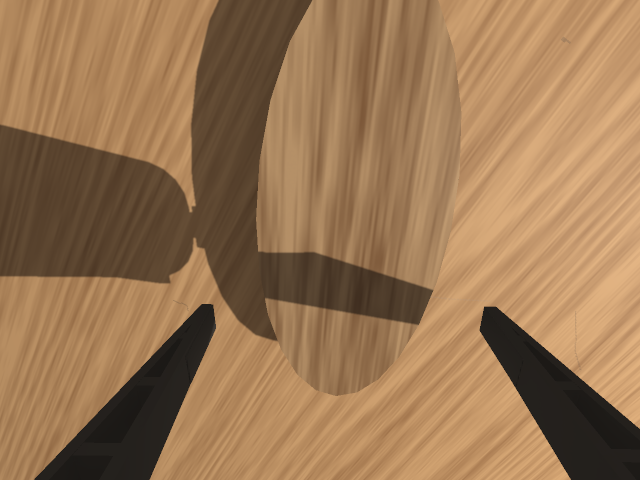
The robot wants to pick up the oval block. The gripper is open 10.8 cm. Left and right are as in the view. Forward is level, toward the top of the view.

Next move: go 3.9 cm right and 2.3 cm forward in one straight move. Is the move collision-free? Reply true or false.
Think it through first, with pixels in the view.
Path of the gripper's tip: (347, 317) to (452, 266)
Height above the table: 2.6 cm to 2.6 cm
After 2.5 cm, a finger hits the oval block at (262, 281).
Answer: false
